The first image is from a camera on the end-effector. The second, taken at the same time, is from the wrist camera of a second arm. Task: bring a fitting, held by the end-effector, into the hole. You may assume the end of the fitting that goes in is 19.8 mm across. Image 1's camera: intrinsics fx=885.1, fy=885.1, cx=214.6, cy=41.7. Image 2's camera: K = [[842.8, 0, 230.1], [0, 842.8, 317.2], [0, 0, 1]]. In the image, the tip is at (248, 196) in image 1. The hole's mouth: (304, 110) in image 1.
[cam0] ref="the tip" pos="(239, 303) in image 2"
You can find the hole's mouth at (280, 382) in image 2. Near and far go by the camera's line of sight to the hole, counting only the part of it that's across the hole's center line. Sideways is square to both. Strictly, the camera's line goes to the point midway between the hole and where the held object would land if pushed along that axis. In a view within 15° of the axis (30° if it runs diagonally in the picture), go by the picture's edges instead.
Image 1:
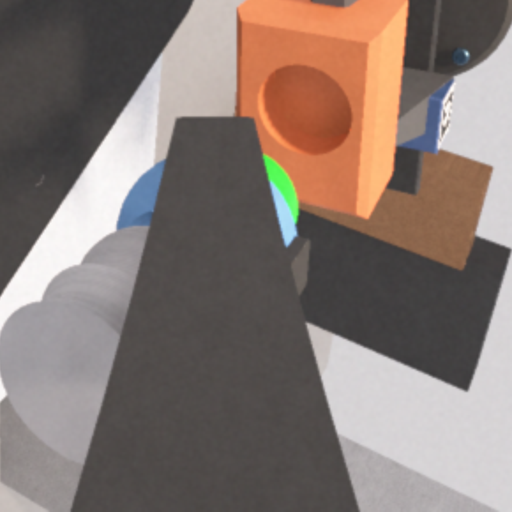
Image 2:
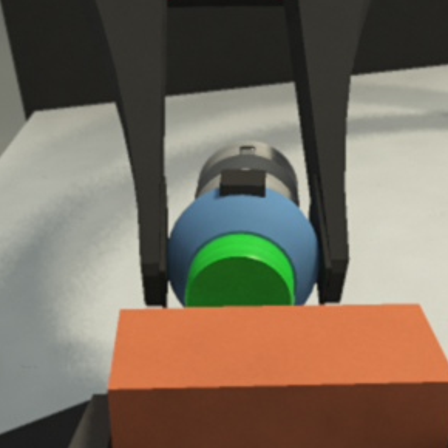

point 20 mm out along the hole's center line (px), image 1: (267, 156)
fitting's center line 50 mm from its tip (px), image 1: (100, 357)
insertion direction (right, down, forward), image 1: [0.43, -0.36, 0.83]
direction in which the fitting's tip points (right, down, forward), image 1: [0.42, -0.28, 0.86]
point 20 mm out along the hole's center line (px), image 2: (270, 317)
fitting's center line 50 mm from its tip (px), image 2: (247, 199)
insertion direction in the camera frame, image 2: [0.04, 0.49, -0.87]
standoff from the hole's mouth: 26.8 mm
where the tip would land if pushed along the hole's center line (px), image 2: (247, 387)
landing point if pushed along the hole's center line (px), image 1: (299, 131)
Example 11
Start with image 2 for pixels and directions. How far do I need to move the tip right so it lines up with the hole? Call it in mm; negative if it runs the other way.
5.1
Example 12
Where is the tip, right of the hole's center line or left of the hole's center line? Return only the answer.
left
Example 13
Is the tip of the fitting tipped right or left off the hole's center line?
left
